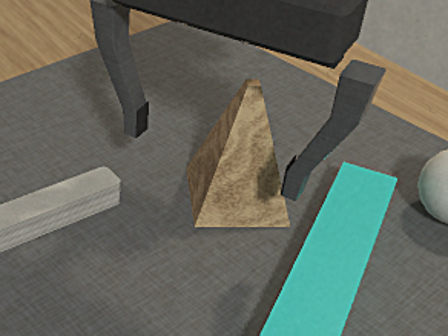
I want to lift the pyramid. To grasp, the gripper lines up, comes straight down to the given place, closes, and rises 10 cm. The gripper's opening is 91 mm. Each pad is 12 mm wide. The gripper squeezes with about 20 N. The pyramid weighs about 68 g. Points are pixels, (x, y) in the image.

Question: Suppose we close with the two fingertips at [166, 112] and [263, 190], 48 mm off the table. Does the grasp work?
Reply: No.
